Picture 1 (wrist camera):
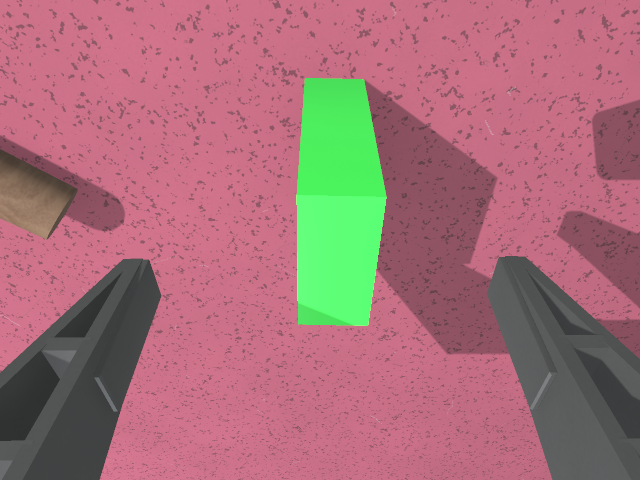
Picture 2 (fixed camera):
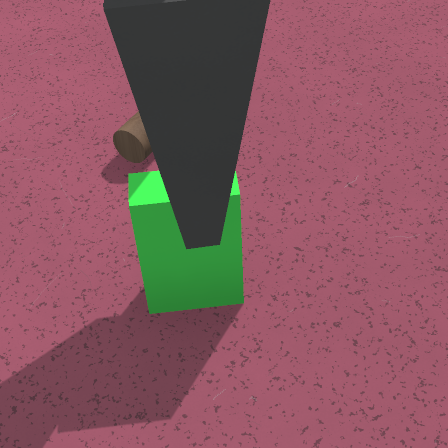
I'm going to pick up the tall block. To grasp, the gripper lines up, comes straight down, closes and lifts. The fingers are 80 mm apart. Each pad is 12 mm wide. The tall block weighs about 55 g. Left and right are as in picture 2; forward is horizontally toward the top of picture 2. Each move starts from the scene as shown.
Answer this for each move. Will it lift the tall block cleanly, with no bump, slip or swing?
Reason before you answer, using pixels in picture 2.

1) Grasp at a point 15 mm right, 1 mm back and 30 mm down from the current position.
Open fingertips: (217, 161) and (244, 289)
Their height above the table: 45 mm
Way in: clear.
The fingers overlap it by 24 mm from their tips.
Width at the pads: 19 mm
Once gripped, the pads press on it head-on.
Weight: about 55 g
Center of mass: (189, 242), 19 mm horizontally from the middle of where it's gripped
The pads can hold that.
Answer: Yes

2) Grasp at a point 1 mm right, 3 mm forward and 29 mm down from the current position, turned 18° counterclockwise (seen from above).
Open fingertips: (163, 162) and (238, 274)
Their height above the table: 46 mm
Way in: clear.
The fingers overlap it by 23 mm from their tips.
Width at the pads: 25 mm
Once gripped, the pads press on it head-on.
Weight: about 55 g
Center of mass: (189, 242), 7 mm horizontally from the middle of where it's gripped
The pads can hold that.
Answer: Yes

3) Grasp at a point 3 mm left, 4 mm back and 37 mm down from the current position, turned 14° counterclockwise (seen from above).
Open fingertips: (161, 182) and (223, 302)
Their height above the table: 38 mm
Way in: clear.
The fingers overlap it by 31 mm from their tips.
Width at the pads: 23 mm
Once gripped, the pads press on it head-on.
Weight: about 55 g
Center of mass: (189, 242), 0 mm horizontally from the middle of where it's gripped
The pads can hold that.
Answer: Yes
